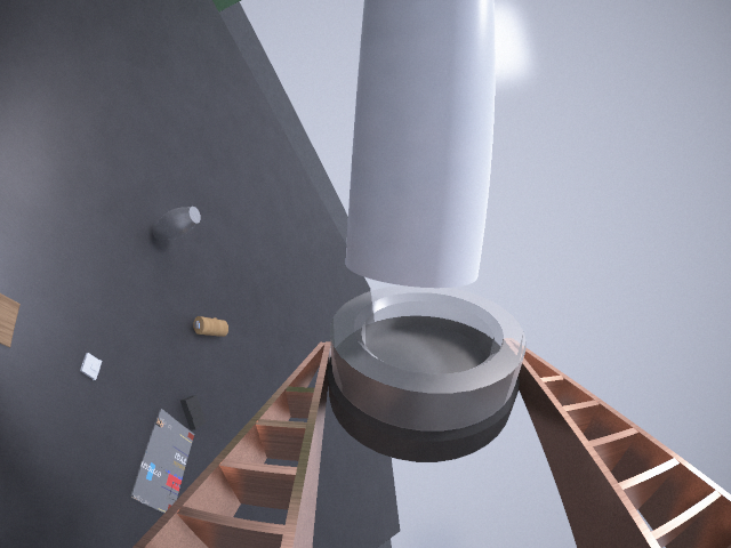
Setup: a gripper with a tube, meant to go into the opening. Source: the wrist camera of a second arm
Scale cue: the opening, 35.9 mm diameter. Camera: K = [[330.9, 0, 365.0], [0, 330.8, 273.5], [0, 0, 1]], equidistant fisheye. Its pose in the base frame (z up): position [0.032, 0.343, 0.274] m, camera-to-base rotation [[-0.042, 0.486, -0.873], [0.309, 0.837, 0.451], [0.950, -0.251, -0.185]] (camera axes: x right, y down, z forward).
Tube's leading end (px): x=411, y=267
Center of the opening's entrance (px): x=429, y=325
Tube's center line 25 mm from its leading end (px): x=420, y=169
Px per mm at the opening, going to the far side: 2.0
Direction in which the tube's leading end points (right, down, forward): [-0.07, 0.96, 0.27]
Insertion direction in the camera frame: [0.00, 0.92, 0.39]
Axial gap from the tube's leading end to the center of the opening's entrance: 14 mm
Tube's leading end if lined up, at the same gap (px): x=434, y=275
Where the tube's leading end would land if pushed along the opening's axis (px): x=408, y=315
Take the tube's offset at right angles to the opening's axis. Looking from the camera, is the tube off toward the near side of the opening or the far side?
Far side
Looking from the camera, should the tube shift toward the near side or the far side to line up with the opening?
Near side
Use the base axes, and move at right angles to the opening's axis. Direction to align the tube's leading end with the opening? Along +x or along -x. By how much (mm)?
5 mm +x
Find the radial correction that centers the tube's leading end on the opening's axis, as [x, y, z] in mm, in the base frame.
[5.2, 1.0, 5.0]
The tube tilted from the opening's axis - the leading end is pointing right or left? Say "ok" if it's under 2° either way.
Left
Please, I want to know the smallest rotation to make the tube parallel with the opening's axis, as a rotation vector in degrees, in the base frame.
[4, 2, 7]
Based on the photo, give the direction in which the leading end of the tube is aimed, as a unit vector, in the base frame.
[0.24, 0.90, -0.35]
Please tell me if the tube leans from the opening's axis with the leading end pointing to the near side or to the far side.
Near side
